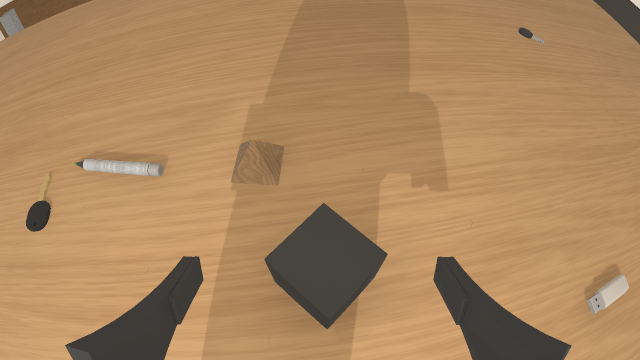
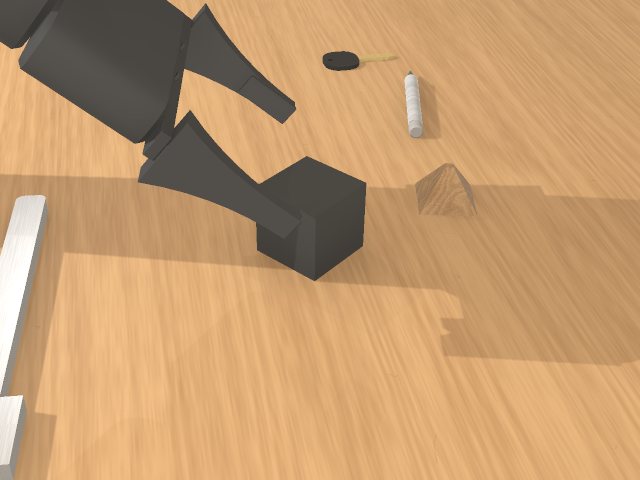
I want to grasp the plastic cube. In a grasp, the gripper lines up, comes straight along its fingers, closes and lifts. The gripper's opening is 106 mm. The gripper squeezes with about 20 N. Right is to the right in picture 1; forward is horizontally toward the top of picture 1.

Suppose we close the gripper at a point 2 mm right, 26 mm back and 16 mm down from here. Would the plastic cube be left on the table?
Yes.
